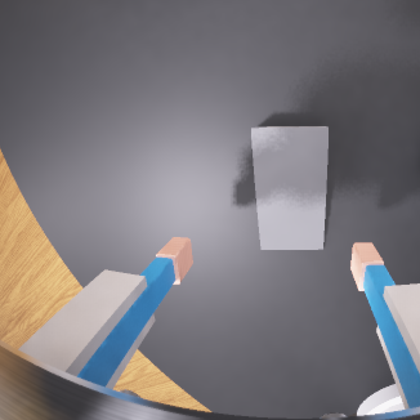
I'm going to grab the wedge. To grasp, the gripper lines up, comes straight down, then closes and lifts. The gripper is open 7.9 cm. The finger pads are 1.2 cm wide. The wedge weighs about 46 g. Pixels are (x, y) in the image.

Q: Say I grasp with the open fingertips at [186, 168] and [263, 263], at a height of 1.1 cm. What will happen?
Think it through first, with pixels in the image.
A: Way in: clear.
Between the pads: nothing. They close 0.6 cm short of it.
Answer: The fingers miss it, and close on air.
